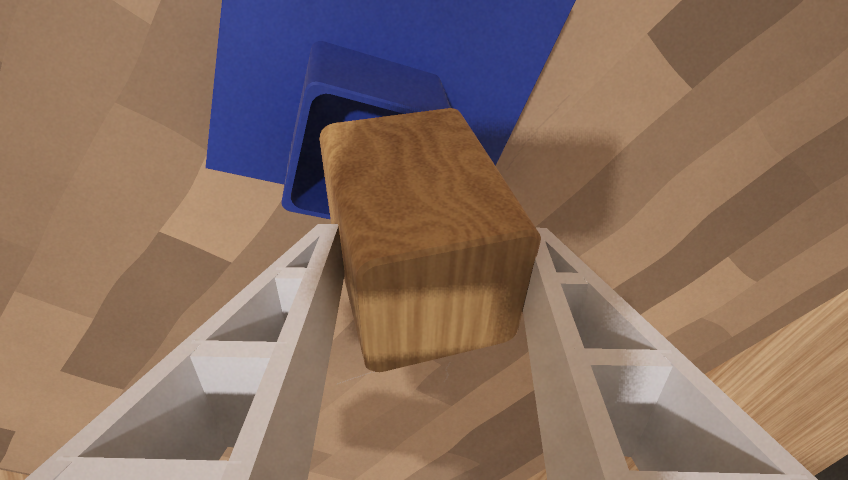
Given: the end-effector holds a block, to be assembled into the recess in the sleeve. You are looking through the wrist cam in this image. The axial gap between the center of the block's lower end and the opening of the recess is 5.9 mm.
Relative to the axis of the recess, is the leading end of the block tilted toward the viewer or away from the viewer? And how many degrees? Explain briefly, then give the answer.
Leading end at (393, 173)
30 mm back along its center line: (442, 293)
If it were straight, that would be at (408, 286)
The difference has a component of 12.9 px away from the viewer
At about 4.91 px/mm, that's 12.9 / 4.91 = 2.6 mm
Its tail end leans asin(2.6 / 30) = 5° that way, so its leading end points toward the viewer
Final answer: toward, 5°
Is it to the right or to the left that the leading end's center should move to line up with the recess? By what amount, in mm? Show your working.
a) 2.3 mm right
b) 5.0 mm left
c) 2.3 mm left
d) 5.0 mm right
Leading end at (393, 173), recess at (366, 167)
Gap along the axis ≈ 5.9 mm
Pushed straight in, it lands at (391, 157)
Its miss has a component of 25.6 px to the right
Scale that way ≈ 5.12 px/mm
Offset = 25.6 / 5.12 = 5.0 mm
Final answer: b
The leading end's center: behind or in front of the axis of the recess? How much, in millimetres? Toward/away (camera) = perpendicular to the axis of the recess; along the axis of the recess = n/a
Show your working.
Leading end at (393, 173), recess at (366, 167)
Gap along the axis ≈ 5.9 mm
Pushed straight in, it lands at (391, 157)
Its miss has a component of 8.1 px toward the viewer
Scale that way ≈ 4.44 px/mm
Offset = 8.1 / 4.44 = 1.8 mm
Final answer: in front, 1.8 mm
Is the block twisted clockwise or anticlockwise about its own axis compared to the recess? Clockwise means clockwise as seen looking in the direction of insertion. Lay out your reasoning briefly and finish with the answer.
Across its leading end, its midline runs from (329, 183) to (454, 164)
Matched to the recess, that would run from (330, 165) to (449, 180)
So it's rolled about 19° anticlockwise
Final answer: anticlockwise
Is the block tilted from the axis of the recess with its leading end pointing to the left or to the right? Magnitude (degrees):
left, 9°
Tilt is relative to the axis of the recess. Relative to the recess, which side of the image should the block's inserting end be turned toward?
Right
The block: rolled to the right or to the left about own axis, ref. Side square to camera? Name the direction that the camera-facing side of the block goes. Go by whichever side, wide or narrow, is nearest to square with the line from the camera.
right
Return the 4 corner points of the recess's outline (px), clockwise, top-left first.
(313, 89), (450, 126), (408, 230), (288, 206)
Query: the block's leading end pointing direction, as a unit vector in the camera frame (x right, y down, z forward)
[-0.28, -0.67, 0.68]
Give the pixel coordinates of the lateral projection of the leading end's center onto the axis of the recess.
(367, 184)
